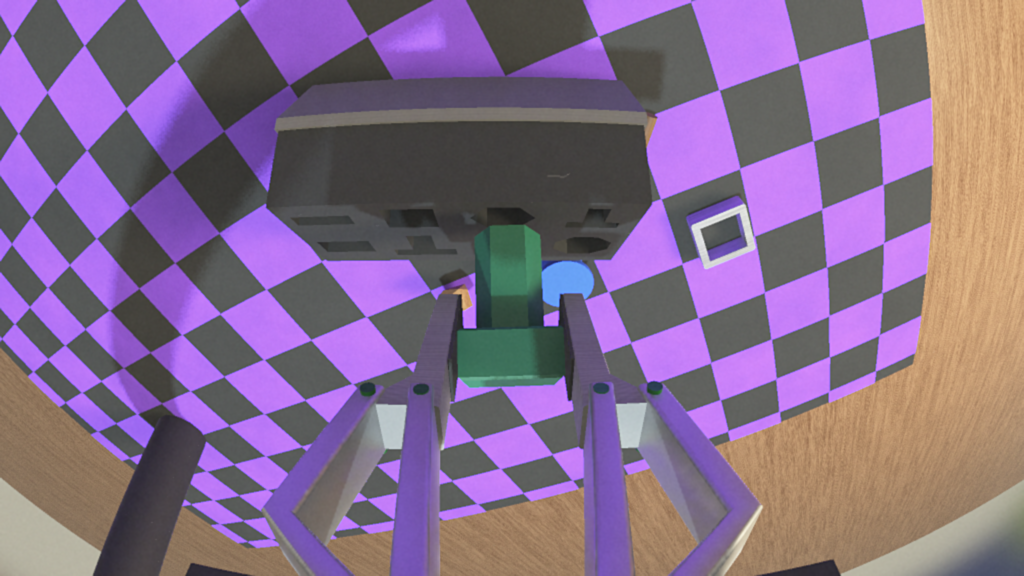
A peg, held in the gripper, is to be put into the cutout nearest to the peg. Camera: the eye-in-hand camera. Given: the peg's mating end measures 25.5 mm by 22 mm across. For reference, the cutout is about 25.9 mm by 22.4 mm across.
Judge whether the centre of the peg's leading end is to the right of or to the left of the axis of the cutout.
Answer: Right
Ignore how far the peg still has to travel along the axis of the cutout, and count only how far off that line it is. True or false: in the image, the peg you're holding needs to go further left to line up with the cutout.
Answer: True
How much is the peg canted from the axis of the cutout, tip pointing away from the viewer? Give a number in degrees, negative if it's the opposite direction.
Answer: 2.7
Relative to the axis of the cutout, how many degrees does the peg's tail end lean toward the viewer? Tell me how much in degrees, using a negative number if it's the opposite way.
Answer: 2.7
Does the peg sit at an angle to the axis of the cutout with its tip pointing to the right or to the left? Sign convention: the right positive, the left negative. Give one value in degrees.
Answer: -1.5
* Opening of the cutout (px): (502, 217)
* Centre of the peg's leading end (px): (507, 235)
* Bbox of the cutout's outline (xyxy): [471, 207, 533, 227]
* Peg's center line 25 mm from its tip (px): (509, 298)
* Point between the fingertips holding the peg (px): (510, 313)
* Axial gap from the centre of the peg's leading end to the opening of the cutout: 7 mm
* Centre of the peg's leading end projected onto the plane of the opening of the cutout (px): (507, 218)
